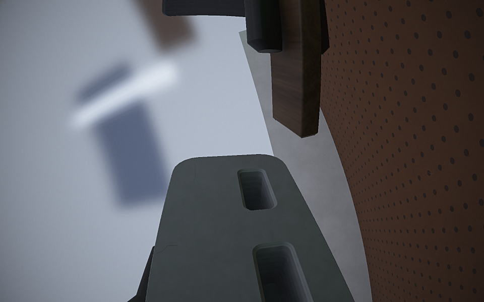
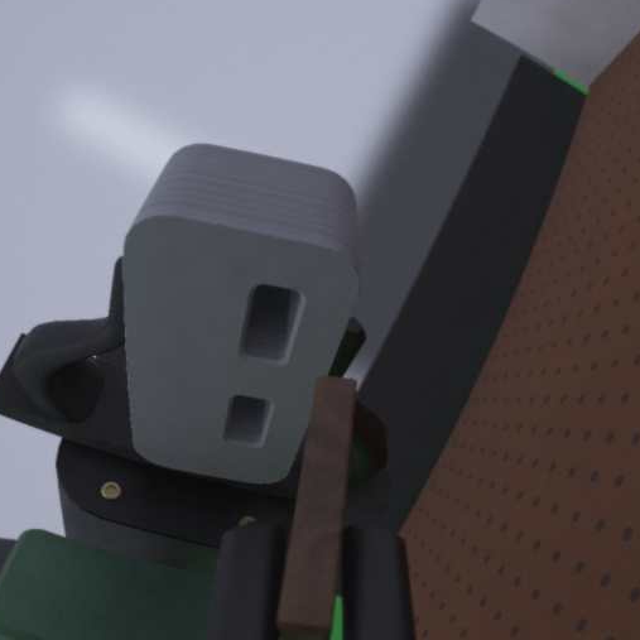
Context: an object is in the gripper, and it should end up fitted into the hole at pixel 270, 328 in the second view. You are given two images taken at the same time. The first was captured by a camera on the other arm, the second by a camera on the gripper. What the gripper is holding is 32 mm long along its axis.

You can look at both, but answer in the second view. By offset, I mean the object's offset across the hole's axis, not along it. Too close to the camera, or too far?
Too close.
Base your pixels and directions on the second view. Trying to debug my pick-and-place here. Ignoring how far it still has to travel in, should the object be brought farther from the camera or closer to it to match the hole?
Farther
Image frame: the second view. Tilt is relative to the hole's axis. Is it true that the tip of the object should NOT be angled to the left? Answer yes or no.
no
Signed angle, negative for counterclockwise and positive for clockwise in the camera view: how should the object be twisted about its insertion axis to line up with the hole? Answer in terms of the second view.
12°
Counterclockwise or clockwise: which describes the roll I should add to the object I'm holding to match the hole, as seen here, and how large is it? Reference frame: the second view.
Clockwise, 12°.
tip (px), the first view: (293,127)
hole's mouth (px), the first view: (255,186)
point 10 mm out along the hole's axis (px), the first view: (257,153)
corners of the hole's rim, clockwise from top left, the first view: (238,170), (262,169), (275,206), (246,208)
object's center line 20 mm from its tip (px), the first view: (293,46)
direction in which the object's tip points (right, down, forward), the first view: [0.08, 0.87, 0.49]
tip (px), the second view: (335,407)
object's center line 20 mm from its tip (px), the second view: (317,545)
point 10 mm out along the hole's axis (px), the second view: (263,377)
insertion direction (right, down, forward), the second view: [0.01, -0.61, 0.79]
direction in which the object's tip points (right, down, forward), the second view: [0.10, -0.60, 0.79]
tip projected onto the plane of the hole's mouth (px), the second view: (335,326)
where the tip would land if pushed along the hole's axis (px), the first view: (286,177)
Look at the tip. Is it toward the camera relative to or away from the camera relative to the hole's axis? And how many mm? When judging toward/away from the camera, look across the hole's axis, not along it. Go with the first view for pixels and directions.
5.9 mm away
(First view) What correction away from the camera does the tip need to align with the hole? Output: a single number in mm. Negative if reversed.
-5.9
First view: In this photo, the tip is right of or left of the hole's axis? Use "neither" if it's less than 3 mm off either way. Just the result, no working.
right
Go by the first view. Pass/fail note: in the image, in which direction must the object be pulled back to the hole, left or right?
Left
